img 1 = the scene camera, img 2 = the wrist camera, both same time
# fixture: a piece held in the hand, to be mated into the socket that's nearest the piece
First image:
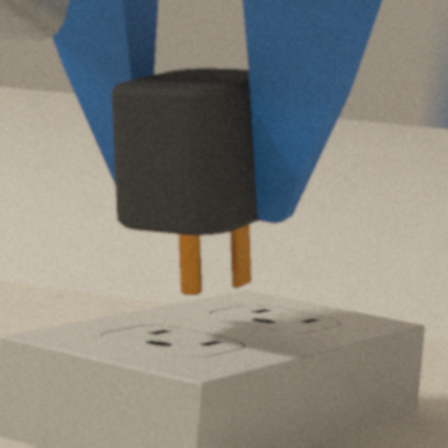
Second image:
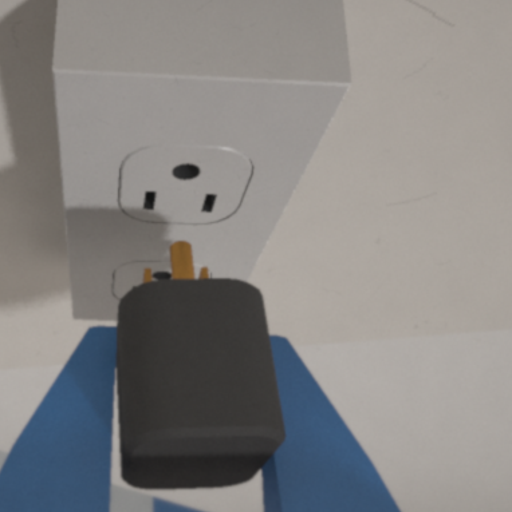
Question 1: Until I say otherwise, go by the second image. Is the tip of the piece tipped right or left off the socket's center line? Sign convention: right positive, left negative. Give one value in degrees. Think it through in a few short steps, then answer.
Tip at (177, 261)
30 mm back along its center line: (189, 386)
If it were straight, that would be at (176, 392)
The difference has a component of 12.9 px right
At about 4.97 px/mm, that's 12.9 / 4.97 = 2.6 mm
Its rear end leans asin(2.6 / 30) = 5° that way, so its tip points left
=> -5

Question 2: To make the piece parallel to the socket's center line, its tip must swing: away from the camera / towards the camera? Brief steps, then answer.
Tip at (177, 261)
30 mm back along its center line: (189, 386)
If it were straight, that would be at (176, 392)
The difference has a component of 4.7 px towards the camera
At about 1.33 px/mm, that's 4.7 / 1.33 = 3.5 mm
Its rear end leans asin(3.5 / 30) = 7° that way, so its tip points away from the camera
=> towards

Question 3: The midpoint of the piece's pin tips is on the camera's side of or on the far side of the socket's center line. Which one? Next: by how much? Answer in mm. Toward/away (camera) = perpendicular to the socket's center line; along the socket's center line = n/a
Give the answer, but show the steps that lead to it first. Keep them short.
The second image: tip at (177, 261), socket at (182, 188)
The first image: tip at (205, 287), socket at (173, 340)
Let g be the gap along the axis, d the offset away from the second image's camera, and s the offset to the right in the second image
s ≈ -1.1 mm
In the second image it looks 15.5 mm out along the axis: 0.84 g + 0.55 d = 15.5
In the first image it looks 12.1 mm out along the axis: 0.98 g + 0.17 d + 0.07 s = 12.1
Solving: g = 10.3 mm, d = 12.5 mm
=> far side, 12.5 mm
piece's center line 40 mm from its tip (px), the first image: (198, 107)
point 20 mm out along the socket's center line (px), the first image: (181, 247)
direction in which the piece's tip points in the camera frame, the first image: [0.05, 1.00, 0.09]
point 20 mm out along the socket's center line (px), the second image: (182, 276)
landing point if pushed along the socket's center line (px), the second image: (177, 220)
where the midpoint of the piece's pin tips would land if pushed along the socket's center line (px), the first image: (200, 333)
